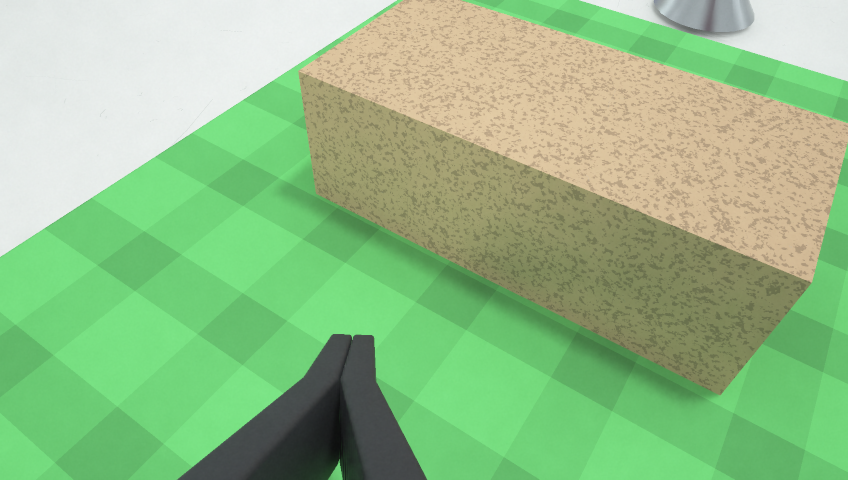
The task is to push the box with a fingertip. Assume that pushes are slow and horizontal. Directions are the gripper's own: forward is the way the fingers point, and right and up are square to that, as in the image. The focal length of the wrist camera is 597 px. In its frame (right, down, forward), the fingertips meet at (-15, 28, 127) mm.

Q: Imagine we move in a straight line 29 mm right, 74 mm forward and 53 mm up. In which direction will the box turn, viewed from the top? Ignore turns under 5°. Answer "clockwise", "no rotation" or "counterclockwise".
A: clockwise
